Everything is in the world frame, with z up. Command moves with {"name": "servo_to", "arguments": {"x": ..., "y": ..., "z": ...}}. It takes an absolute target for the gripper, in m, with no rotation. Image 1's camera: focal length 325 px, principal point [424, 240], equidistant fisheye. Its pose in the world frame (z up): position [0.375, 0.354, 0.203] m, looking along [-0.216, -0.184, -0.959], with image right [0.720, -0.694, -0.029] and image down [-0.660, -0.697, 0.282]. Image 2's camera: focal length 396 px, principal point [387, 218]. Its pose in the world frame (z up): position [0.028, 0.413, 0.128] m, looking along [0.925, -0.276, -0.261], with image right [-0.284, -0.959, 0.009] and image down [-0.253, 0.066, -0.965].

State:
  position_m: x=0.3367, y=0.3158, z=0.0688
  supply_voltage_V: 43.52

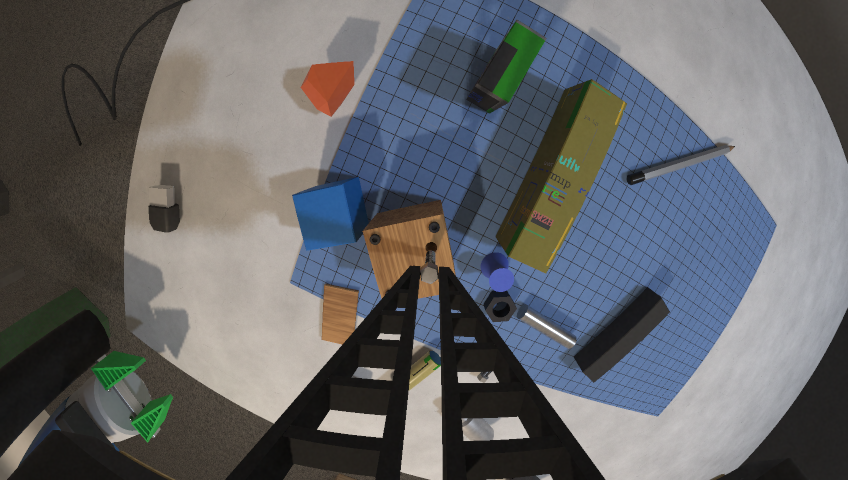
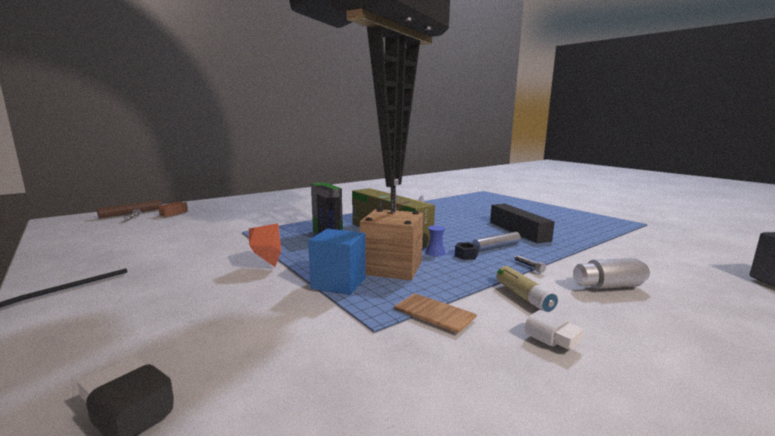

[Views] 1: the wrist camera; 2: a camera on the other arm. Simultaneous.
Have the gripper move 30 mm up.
{"name": "servo_to", "arguments": {"x": 0.3367, "y": 0.3158, "z": 0.0988}}
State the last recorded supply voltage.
43.52 V
